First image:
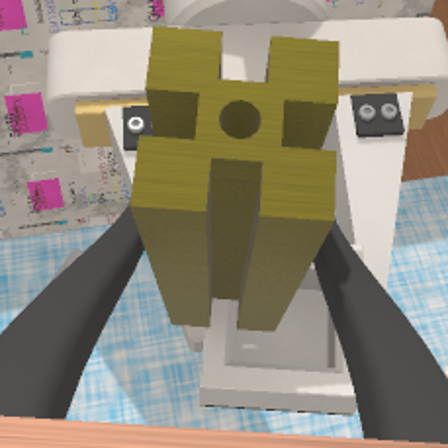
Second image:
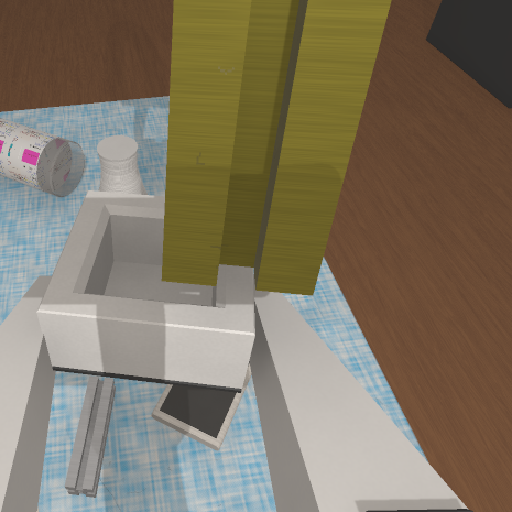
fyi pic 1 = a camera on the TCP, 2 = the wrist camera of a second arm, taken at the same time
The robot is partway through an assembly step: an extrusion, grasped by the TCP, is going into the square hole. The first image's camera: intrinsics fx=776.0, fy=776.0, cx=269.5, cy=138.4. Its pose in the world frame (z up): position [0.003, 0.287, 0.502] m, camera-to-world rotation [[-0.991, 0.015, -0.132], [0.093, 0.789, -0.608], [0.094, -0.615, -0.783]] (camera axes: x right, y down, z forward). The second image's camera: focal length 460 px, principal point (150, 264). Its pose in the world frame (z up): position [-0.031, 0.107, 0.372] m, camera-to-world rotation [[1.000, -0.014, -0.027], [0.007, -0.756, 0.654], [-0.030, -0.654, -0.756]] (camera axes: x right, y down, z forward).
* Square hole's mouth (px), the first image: (285, 311)
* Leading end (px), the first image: (227, 277)
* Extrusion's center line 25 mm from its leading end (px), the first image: (228, 258)
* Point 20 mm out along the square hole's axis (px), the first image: (292, 287)
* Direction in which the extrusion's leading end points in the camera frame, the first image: [-0.07, 0.37, 0.93]
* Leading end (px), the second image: (234, 250)
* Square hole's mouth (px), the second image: (157, 249)
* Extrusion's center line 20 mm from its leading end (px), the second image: (246, 166)
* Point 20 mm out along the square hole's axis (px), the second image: (158, 182)
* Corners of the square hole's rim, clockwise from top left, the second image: (109, 208), (220, 217), (216, 300), (82, 287)
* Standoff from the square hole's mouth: 7.8 mm
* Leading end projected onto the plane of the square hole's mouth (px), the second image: (230, 274)
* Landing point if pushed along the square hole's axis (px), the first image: (226, 286)

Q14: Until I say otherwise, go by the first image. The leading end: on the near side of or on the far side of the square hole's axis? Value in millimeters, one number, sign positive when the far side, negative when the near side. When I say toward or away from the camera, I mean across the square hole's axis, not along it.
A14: 4.6

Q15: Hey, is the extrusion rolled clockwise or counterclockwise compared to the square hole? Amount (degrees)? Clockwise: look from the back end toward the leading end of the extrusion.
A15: 0 degrees

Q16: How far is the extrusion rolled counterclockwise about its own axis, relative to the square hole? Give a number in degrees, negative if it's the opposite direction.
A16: 0

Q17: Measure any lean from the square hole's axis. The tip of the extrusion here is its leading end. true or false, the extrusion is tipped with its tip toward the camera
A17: false

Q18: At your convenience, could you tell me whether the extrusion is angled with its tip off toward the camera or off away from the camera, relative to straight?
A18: Away

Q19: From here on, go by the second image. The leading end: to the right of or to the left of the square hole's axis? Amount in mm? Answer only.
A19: 18.4 mm right

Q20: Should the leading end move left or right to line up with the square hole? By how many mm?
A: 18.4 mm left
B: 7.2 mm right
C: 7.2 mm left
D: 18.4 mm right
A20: A

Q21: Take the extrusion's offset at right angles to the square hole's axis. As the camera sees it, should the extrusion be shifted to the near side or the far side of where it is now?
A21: the far side
